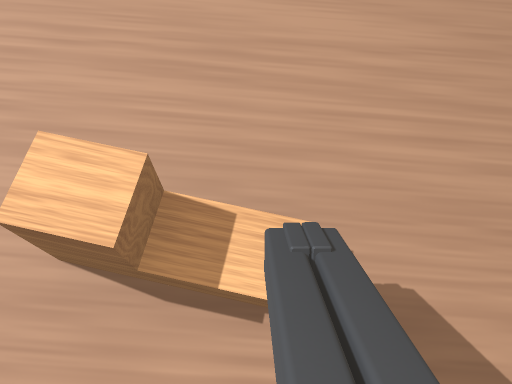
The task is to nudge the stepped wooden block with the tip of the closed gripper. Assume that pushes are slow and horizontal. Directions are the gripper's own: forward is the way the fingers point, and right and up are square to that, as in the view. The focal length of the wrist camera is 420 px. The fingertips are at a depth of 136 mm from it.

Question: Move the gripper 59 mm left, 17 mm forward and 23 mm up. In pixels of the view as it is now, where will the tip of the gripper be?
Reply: [125, 170]

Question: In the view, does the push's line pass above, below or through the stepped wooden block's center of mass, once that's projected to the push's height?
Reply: Above it

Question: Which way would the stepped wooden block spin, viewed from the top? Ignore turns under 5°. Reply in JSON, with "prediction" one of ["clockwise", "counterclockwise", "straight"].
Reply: {"prediction": "counterclockwise"}
